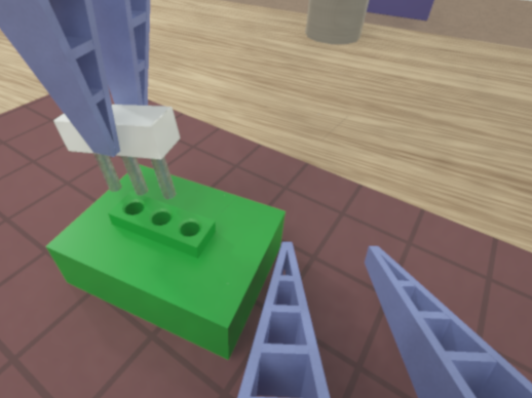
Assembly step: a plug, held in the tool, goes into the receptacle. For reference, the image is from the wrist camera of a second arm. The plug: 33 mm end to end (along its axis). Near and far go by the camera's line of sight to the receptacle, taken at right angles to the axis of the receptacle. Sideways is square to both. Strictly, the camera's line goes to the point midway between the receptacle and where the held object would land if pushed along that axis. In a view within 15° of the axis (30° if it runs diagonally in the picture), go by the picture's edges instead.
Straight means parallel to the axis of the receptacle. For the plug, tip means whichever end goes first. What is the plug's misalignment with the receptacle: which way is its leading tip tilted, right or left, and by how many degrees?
Right, 6 degrees
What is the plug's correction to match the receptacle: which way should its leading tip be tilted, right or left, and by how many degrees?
Left, 6 degrees
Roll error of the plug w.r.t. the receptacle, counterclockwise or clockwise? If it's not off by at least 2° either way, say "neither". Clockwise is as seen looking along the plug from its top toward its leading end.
Counterclockwise
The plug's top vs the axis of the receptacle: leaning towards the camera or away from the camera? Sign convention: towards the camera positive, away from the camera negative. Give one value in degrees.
-6
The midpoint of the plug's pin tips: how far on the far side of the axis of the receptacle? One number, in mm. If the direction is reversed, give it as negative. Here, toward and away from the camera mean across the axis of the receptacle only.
12.8
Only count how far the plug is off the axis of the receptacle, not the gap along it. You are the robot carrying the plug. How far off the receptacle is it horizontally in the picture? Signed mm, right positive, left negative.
-4.6 mm
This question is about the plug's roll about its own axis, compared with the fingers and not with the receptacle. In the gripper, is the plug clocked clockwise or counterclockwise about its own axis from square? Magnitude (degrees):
0°
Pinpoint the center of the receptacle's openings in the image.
[161, 216]
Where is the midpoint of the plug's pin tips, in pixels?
[142, 191]
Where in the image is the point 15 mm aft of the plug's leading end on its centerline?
[129, 158]
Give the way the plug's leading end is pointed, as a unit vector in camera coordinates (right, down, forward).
[0.12, 0.79, 0.60]
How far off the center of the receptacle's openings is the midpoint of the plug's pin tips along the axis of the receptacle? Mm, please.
2.7 mm
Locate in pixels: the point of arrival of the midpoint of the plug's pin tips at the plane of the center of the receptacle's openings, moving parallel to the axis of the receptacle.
[143, 196]
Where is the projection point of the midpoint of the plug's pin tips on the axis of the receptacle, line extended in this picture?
[160, 211]
